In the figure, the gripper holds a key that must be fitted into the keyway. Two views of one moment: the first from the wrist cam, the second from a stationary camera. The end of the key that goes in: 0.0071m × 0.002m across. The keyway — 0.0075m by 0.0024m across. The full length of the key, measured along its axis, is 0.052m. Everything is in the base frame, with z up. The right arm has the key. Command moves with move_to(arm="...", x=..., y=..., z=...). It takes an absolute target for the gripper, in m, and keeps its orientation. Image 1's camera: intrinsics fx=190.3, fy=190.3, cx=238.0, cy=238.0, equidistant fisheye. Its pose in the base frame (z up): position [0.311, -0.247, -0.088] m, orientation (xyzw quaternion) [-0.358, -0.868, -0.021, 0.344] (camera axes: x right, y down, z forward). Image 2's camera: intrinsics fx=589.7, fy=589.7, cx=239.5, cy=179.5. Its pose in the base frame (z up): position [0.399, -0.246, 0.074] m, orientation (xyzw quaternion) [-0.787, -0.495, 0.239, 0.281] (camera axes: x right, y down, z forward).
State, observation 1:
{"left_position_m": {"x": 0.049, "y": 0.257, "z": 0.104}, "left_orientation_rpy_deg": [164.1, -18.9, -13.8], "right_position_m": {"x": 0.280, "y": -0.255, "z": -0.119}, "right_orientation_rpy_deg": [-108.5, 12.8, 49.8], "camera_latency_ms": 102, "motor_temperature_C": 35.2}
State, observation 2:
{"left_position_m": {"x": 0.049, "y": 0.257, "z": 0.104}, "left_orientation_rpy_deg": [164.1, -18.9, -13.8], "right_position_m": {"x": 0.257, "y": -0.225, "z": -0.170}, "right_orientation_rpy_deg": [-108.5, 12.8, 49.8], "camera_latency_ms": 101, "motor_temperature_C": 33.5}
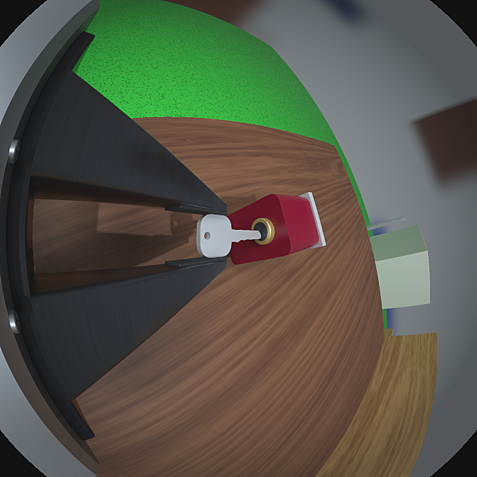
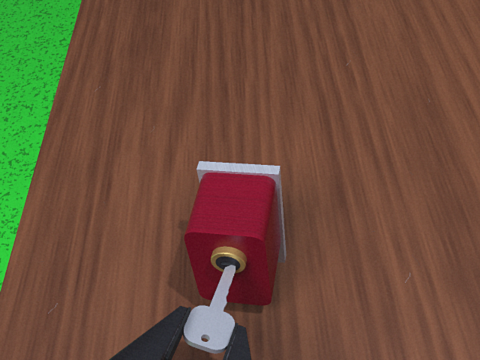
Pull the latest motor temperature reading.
33.5 C
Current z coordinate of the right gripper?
-0.170 m
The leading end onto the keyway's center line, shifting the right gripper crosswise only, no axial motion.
move_to(arm="right", x=0.255, y=-0.228, z=-0.170)
